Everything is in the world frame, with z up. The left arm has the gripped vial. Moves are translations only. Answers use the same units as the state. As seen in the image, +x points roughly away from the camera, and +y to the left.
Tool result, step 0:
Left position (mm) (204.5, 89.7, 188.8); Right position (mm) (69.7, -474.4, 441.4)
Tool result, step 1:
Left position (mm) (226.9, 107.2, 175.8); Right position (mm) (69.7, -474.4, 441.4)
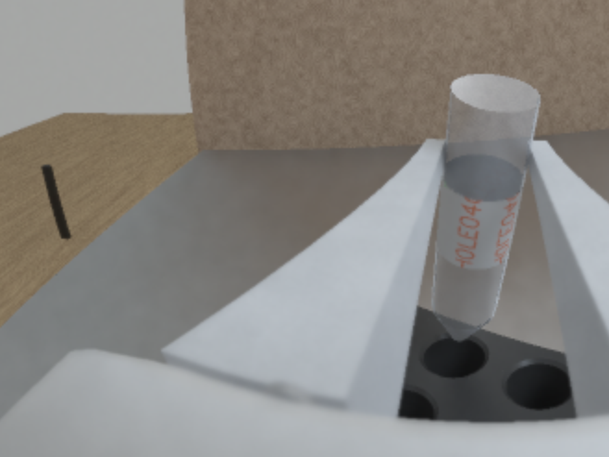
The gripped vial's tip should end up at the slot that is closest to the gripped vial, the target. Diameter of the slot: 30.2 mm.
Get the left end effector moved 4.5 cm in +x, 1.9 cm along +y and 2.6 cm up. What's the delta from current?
(45.0, 19.0, 26.0)
